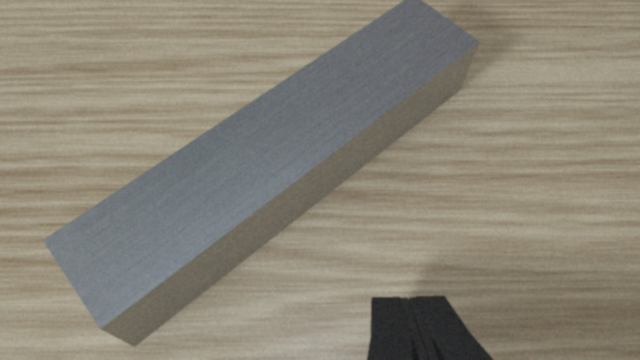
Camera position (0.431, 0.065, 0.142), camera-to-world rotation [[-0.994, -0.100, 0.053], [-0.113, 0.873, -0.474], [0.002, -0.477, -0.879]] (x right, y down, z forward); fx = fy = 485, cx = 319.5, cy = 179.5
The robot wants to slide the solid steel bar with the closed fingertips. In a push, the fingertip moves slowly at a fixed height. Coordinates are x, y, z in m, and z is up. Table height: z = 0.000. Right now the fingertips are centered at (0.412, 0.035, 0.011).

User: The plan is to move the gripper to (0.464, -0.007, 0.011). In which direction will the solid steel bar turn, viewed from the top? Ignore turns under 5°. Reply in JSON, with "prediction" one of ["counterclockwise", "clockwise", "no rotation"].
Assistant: {"prediction": "clockwise"}

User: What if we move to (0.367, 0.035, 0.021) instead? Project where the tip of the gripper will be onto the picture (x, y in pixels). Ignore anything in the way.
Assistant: (601, 337)

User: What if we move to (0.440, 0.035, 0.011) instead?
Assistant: (301, 312)

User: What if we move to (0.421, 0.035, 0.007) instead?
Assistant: (368, 323)

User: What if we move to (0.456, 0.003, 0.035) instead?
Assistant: (251, 158)
